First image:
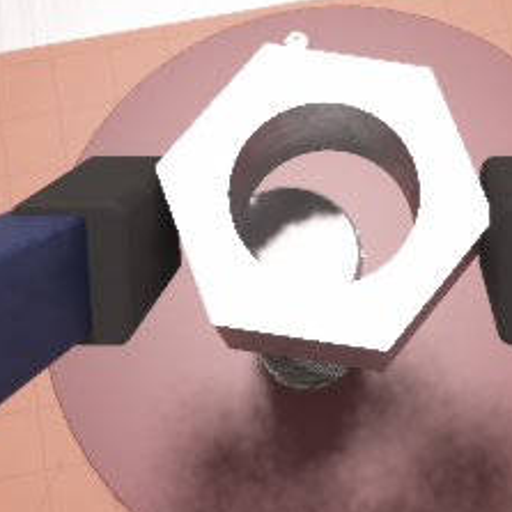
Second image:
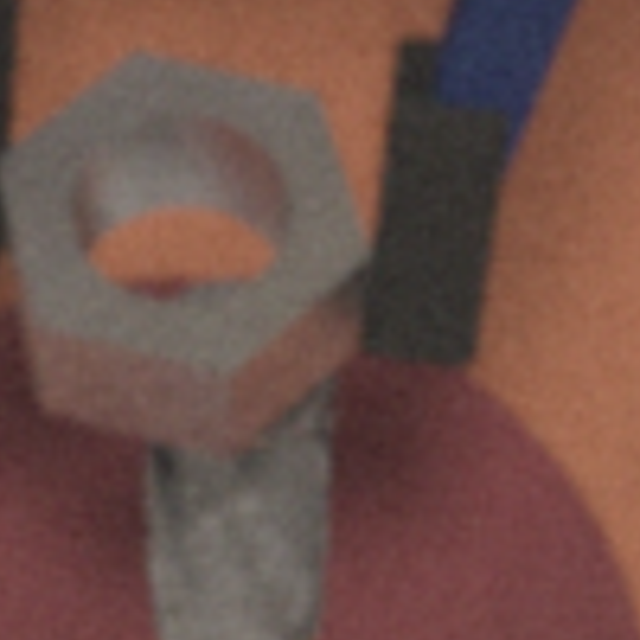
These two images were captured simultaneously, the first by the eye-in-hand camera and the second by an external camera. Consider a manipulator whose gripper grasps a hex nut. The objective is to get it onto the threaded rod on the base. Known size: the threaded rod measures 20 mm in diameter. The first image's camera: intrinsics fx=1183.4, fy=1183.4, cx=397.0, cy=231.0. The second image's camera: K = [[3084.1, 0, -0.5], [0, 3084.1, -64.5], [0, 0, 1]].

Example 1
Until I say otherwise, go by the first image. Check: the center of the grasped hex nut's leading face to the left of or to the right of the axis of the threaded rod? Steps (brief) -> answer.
Bottom at (328, 231), threaded rod at (287, 254)
Gap along the axis ≈ 11.2 mm
Pushed straight on, it lands at (330, 253)
Its miss has a component of 42.5 px to the right
Scale that way ≈ 7.64 px/mm
Offset = 42.5 / 7.64 = 5.6 mm
So: Right

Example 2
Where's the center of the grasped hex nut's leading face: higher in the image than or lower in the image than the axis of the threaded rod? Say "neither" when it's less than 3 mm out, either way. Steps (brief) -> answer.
Bottom at (328, 231), threaded rod at (287, 254)
Gap along the axis ≈ 11.2 mm
Pushed straight on, it lands at (330, 253)
Its miss has a component of 0.9 px toward the top of the picture
Scale that way ≈ 7.41 px/mm
Offset = 0.9 / 7.41 = 0.1 mm
So: neither

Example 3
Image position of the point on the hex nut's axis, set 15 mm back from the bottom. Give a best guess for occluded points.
(325, 197)

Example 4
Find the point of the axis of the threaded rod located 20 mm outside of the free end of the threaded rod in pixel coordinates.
(277, 212)

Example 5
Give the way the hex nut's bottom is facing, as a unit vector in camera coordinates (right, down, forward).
[-0.03, 0.25, 0.97]

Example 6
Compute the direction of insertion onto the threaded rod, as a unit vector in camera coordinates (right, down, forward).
[-0.03, 0.26, 0.97]

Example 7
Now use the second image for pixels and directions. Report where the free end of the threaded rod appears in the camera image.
(238, 357)

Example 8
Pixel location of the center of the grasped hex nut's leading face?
(182, 296)

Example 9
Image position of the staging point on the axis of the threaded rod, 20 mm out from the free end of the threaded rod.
(239, 256)

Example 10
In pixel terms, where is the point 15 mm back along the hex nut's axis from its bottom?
(180, 217)

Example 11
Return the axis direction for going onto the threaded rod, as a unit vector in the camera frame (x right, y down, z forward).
[0.06, 0.59, 0.80]

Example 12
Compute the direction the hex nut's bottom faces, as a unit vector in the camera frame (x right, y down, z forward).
[0.06, 0.60, 0.80]

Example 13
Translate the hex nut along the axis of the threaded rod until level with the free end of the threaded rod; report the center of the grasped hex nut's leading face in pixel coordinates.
(184, 351)
